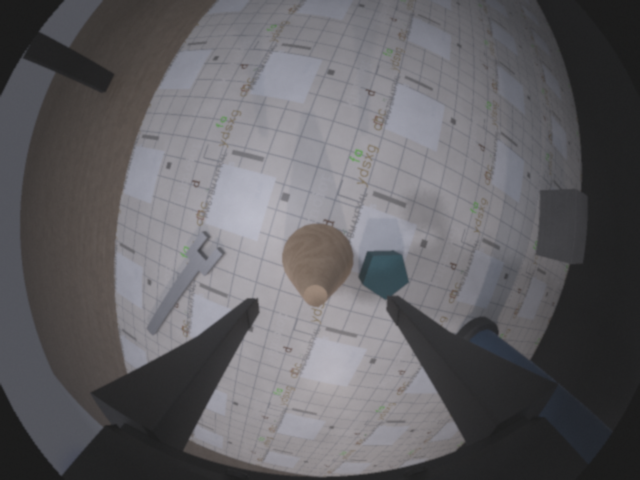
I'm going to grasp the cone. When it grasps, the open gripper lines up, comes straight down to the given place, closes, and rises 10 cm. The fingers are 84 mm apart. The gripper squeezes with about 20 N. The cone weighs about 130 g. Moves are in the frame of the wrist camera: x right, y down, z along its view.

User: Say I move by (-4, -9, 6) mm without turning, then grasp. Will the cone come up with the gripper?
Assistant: Yes.

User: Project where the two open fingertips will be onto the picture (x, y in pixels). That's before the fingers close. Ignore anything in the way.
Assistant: (254, 289) and (378, 287)

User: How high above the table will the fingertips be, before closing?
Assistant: 98 mm
